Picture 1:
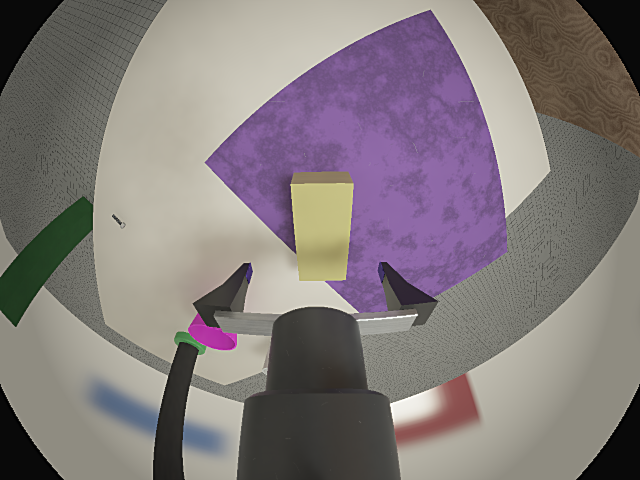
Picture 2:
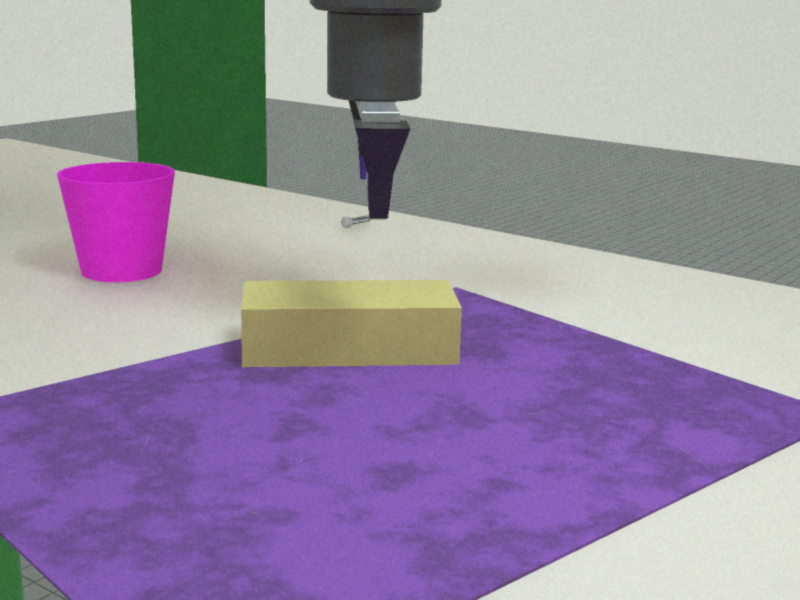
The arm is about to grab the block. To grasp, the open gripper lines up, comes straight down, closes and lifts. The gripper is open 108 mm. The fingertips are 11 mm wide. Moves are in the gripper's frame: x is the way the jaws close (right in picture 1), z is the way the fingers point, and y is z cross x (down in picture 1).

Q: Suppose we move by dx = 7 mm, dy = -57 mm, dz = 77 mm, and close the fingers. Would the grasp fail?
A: Yes
